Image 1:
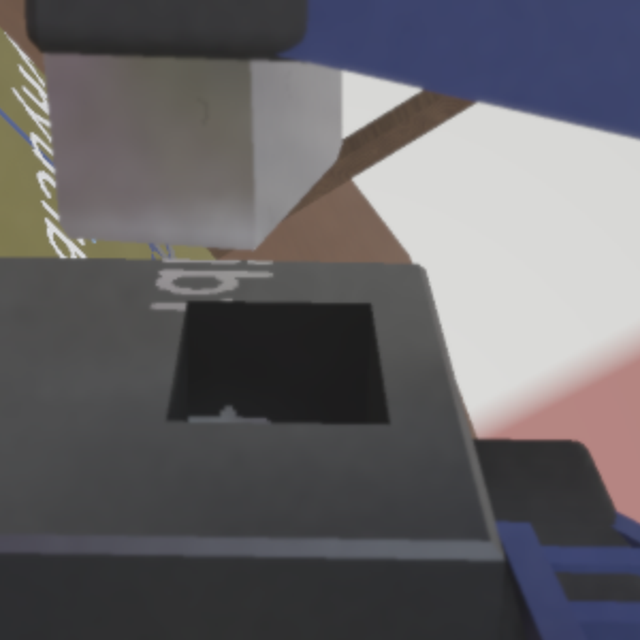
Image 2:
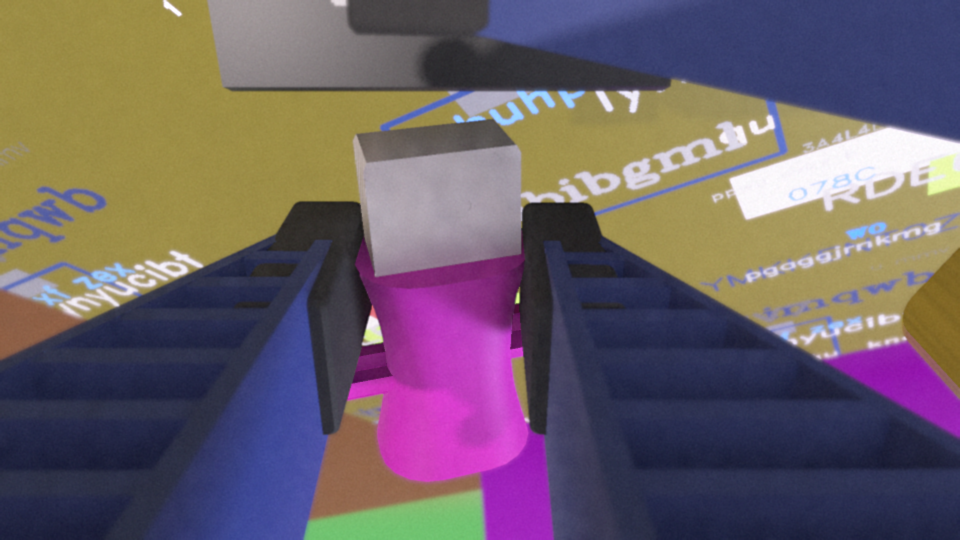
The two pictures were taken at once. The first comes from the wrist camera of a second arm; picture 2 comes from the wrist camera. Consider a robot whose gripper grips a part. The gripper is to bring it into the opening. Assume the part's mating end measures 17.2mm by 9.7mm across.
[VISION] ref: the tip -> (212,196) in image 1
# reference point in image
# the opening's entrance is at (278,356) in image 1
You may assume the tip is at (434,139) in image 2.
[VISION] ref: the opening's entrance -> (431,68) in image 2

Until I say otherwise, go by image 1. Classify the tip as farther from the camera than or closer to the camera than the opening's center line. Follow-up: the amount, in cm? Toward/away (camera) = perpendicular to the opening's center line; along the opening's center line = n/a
0.03 cm farther
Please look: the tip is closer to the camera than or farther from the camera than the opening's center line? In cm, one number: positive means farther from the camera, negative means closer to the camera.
0.03
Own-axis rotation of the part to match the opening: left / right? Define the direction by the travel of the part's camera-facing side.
right
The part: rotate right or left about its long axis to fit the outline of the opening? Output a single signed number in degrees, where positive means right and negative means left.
15.2
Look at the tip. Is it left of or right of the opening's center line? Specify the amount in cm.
0.36 cm left
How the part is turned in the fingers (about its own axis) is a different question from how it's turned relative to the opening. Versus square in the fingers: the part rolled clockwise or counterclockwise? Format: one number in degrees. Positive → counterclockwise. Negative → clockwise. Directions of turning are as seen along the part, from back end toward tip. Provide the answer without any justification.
-15.3
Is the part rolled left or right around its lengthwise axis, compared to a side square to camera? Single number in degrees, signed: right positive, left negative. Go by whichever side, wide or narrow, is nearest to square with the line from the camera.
-18.3
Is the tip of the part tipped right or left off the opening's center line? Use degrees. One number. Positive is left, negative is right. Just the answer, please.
-2.2
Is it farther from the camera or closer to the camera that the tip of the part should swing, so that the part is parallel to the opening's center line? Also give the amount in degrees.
1.1 degrees closer
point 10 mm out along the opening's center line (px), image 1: (281,171)
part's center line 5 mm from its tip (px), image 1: (208,97)
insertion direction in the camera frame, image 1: [-0.02, 0.88, 0.47]
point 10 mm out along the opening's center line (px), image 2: (435,162)
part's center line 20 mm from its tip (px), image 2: (443,290)
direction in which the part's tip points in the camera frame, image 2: [-0.02, -0.86, -0.50]
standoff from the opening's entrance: 0.86 cm
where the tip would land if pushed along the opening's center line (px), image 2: (431,60)
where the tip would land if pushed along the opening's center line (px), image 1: (213,354)
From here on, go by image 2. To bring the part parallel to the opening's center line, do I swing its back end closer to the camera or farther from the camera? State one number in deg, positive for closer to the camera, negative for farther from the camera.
2.1
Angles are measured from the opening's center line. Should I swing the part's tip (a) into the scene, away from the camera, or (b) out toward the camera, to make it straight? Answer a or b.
a
